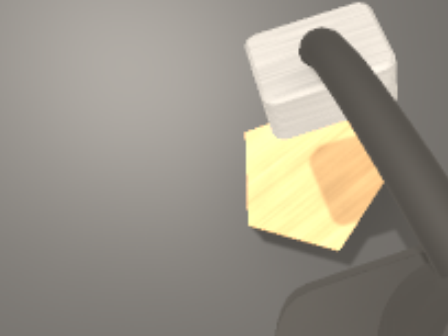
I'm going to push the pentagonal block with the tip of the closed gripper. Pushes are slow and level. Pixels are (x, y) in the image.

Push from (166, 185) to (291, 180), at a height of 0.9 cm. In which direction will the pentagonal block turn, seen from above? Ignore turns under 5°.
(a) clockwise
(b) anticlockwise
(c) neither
c
